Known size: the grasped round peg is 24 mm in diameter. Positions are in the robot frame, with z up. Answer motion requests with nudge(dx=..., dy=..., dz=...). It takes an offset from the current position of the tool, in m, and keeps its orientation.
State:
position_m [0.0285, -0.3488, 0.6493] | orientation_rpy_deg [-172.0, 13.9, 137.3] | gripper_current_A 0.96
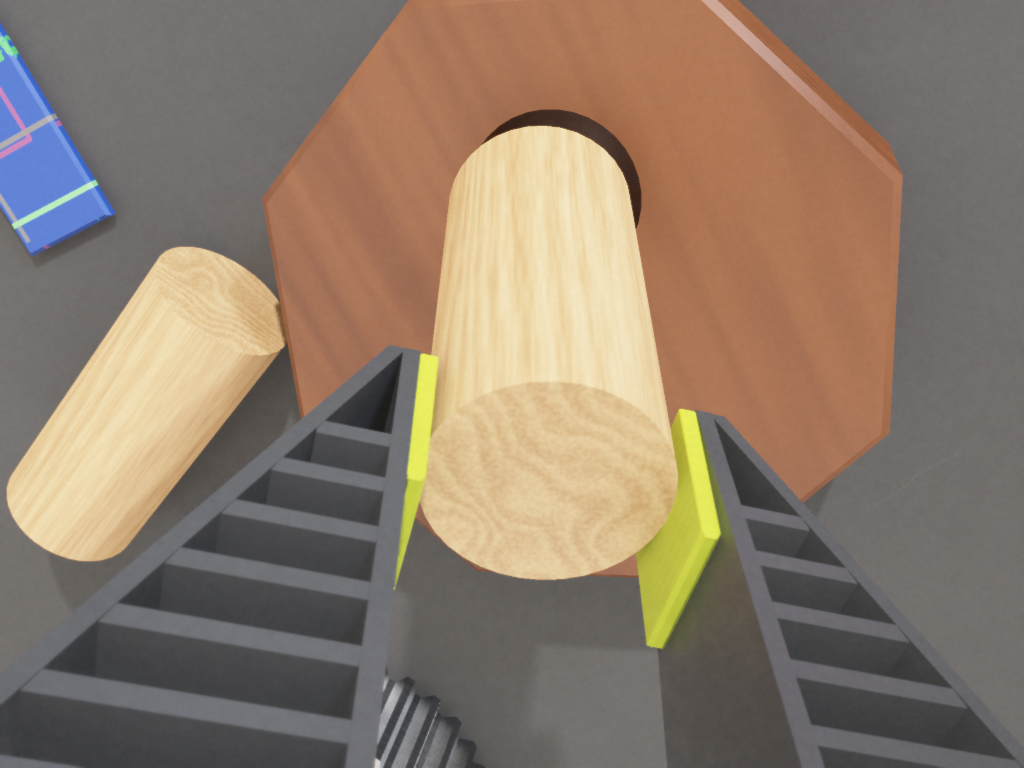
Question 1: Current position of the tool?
[0.0285, -0.3488, 0.6493]
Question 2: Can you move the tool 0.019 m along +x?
nudge(dx=0.0190, dy=0.0000, dz=0.0000)
